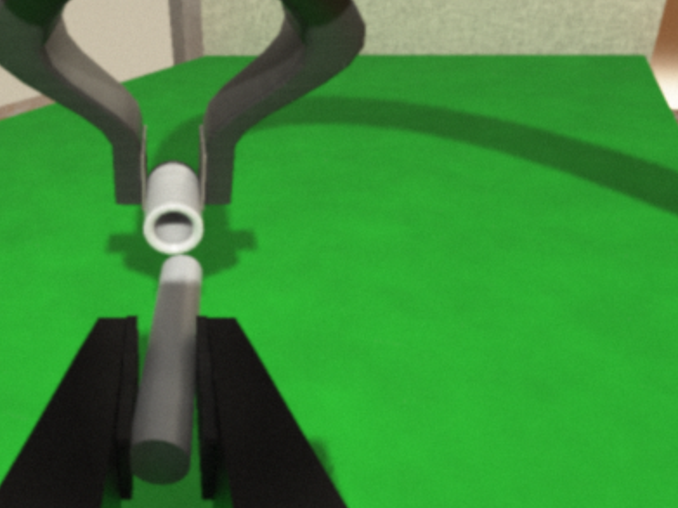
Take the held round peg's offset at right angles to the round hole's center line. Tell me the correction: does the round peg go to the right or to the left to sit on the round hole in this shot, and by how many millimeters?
To the left, 1.5 millimeters

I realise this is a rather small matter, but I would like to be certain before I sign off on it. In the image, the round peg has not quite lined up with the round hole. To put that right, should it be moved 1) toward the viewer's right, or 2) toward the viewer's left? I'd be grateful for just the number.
2

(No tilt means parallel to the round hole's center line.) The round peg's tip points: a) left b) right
b

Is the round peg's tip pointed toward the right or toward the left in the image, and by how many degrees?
Toward the right, 5°

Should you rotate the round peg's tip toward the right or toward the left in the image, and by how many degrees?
Toward the left, 5°

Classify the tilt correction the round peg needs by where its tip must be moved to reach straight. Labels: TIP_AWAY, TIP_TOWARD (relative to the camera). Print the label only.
TIP_TOWARD

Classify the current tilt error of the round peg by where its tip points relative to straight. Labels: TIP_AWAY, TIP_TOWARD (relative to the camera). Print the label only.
TIP_AWAY

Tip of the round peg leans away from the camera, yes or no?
Yes

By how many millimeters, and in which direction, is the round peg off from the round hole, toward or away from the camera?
0.8 mm toward the camera

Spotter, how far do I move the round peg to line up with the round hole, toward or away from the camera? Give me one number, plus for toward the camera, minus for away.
-0.8 mm
